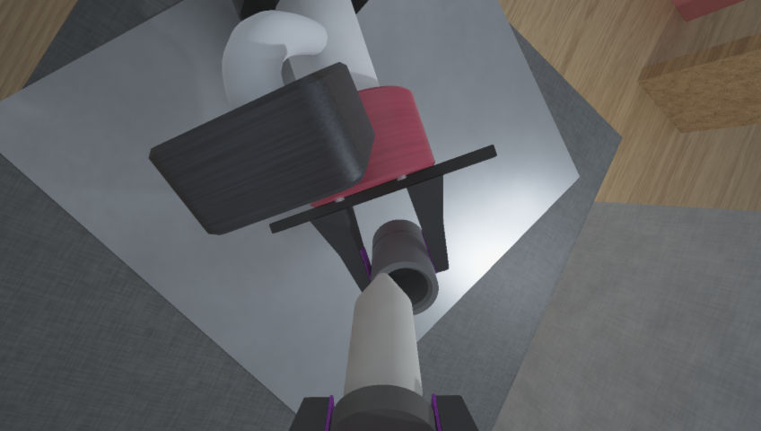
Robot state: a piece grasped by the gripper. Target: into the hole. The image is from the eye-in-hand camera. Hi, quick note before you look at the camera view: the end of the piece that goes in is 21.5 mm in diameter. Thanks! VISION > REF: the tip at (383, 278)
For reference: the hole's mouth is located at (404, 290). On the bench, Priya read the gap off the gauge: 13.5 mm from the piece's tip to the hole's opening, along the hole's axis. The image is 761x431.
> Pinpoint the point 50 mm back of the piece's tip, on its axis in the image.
(383, 383)
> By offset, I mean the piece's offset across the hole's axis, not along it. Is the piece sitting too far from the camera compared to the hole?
No
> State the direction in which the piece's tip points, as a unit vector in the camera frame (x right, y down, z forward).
[0.01, -0.41, 0.91]
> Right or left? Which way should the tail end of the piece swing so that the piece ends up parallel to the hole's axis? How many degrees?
right, 1°
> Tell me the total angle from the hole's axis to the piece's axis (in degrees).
1°
